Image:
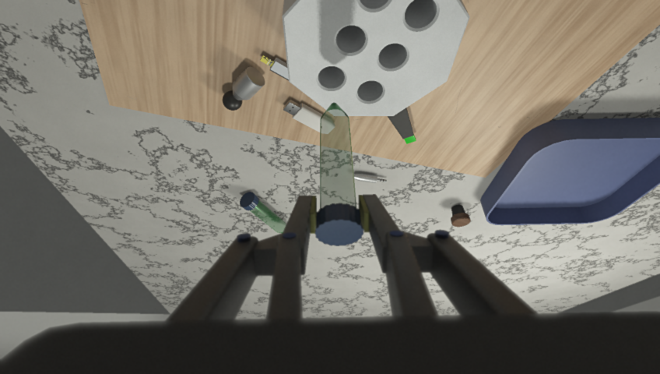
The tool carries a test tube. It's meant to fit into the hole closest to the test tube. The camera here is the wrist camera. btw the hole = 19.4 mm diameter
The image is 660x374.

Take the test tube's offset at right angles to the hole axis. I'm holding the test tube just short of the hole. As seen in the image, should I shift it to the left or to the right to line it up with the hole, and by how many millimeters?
To the left, 1.2 mm
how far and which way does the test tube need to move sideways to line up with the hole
1.2 mm left
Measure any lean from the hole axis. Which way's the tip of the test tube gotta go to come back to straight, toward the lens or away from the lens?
Toward
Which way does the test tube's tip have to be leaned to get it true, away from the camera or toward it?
Toward
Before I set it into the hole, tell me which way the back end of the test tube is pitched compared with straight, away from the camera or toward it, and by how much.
Toward the camera by 5°
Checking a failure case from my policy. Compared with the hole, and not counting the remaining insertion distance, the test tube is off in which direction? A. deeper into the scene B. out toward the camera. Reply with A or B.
B
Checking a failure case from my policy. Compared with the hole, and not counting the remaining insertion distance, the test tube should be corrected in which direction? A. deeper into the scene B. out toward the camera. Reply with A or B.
A
